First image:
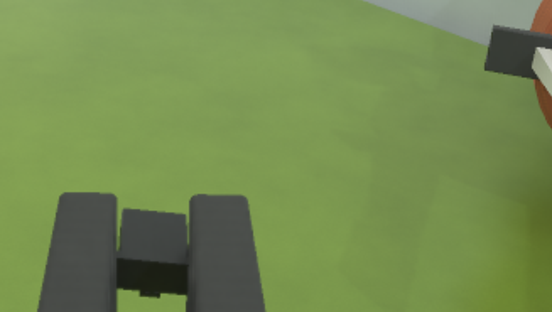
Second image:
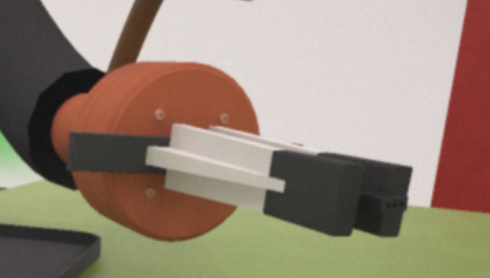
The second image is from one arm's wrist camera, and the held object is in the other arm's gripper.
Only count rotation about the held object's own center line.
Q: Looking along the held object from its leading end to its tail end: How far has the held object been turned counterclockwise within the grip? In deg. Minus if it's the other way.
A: +5

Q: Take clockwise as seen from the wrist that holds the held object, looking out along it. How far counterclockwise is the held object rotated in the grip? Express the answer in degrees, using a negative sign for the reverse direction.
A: -5

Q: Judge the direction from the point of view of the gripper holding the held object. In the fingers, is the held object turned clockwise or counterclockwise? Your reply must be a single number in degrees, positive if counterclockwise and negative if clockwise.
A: -5
